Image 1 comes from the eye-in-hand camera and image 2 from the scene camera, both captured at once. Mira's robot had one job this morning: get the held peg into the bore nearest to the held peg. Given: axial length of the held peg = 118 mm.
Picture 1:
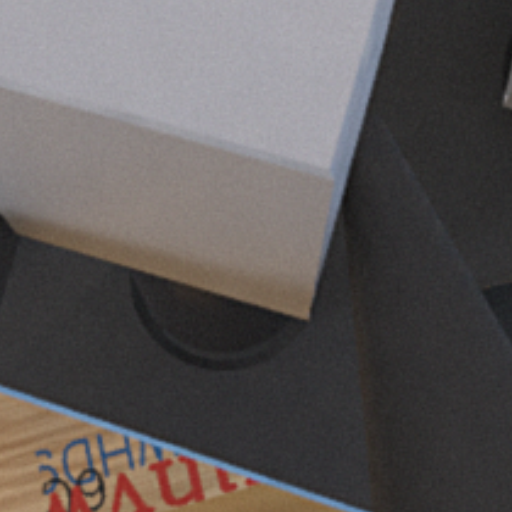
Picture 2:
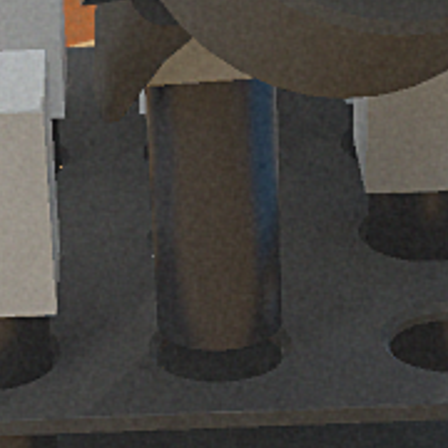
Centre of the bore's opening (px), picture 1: [225, 270]
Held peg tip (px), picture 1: [223, 265]
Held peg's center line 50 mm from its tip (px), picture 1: [211, 177]
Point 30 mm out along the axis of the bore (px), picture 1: [217, 240]
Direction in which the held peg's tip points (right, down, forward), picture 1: [0.00, 0.42, 0.91]
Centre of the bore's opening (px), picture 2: [219, 345]
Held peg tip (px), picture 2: [219, 322]
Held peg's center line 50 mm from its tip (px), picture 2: [211, 124]
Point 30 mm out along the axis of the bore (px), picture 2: [217, 233]
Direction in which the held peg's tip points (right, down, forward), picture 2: [0.09, 0.88, 0.47]
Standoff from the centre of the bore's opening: 6 mm
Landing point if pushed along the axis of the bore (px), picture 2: [220, 345]
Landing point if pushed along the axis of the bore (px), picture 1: [225, 270]

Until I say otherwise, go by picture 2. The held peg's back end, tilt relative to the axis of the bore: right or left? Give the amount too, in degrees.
Left, 1.0°

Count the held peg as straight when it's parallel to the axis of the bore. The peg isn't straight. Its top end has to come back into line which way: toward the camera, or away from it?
toward

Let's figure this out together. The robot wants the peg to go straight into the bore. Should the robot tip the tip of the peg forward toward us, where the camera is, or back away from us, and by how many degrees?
Back away from us, 4.0 degrees.
